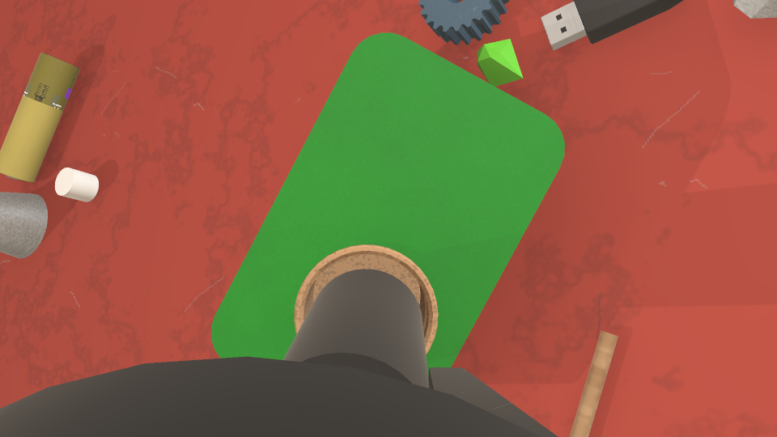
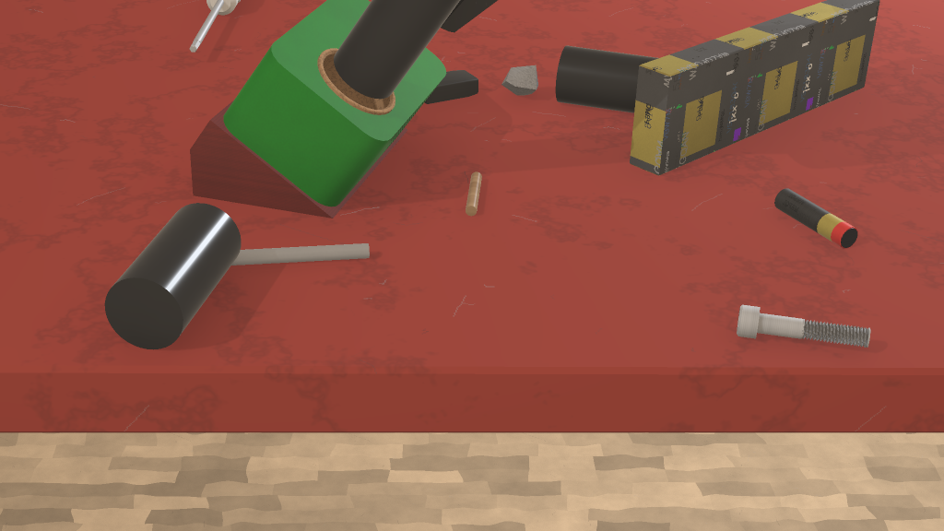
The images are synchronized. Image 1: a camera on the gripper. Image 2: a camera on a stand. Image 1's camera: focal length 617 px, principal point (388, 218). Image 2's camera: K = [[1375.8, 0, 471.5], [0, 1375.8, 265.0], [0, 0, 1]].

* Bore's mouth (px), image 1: (366, 317)
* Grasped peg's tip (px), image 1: (366, 324)
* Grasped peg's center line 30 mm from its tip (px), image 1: (358, 365)
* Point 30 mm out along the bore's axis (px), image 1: (365, 347)
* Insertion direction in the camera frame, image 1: [-0.03, -0.07, 1.00]
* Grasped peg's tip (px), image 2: (363, 73)
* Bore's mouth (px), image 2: (358, 79)
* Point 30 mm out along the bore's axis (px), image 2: (394, 31)
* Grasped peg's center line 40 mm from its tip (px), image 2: (409, 8)
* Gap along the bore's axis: 4.7 mm
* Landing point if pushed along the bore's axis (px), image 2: (358, 80)
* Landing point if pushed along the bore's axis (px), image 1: (366, 320)
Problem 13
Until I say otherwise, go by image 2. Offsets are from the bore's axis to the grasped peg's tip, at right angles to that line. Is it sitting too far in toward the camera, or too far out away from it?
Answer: Too far in toward the camera
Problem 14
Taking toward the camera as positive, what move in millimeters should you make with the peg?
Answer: -0.7 mm
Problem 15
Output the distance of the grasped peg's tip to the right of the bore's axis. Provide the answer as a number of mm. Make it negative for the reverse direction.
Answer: 0.3
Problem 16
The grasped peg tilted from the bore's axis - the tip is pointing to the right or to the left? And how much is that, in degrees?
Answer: Right, 1 degree
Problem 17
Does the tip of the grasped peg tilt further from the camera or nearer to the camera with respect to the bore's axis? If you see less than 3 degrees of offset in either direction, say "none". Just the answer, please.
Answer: Further
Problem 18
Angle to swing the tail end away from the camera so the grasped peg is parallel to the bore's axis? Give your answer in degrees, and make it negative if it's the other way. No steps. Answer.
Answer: 5
